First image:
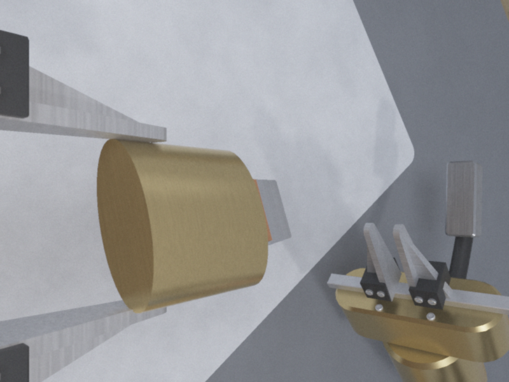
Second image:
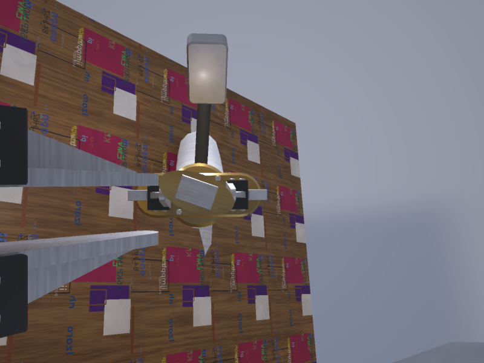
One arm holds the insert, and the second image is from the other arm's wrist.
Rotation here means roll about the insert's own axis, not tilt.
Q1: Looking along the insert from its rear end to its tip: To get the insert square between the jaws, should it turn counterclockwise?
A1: no

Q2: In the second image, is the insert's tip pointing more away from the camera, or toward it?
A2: toward

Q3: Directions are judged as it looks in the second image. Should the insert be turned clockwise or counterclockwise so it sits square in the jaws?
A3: counterclockwise
